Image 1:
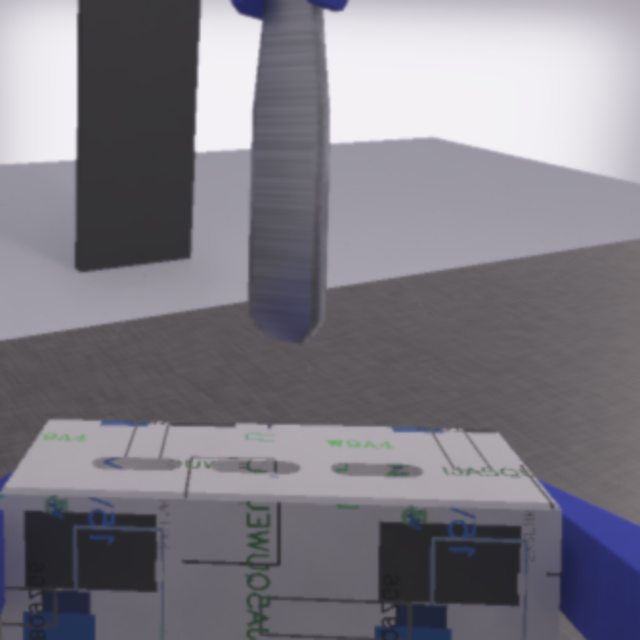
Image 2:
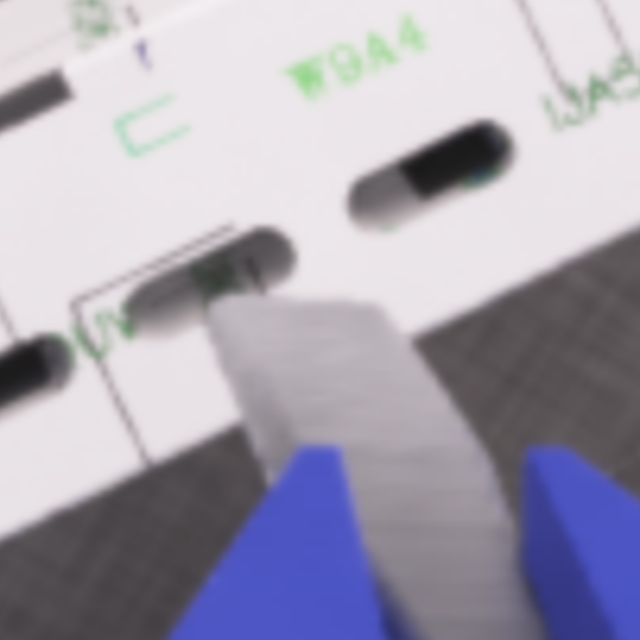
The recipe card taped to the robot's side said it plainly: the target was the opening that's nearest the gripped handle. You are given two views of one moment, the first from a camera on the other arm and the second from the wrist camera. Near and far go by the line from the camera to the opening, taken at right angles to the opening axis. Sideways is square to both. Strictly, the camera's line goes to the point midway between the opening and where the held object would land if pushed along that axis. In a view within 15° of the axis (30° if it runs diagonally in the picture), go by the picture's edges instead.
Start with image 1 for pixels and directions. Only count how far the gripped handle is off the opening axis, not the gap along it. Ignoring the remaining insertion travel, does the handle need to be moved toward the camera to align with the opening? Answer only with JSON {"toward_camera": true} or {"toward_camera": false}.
{"toward_camera": true}
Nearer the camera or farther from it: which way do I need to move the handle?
Nearer the camera.
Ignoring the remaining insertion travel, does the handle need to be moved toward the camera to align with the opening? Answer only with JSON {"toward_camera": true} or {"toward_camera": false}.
{"toward_camera": true}
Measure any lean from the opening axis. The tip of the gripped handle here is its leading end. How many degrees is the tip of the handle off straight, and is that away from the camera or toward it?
3°, toward the camera
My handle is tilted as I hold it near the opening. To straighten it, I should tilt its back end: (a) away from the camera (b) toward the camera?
b
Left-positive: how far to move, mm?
5.1 mm
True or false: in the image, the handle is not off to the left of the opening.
True
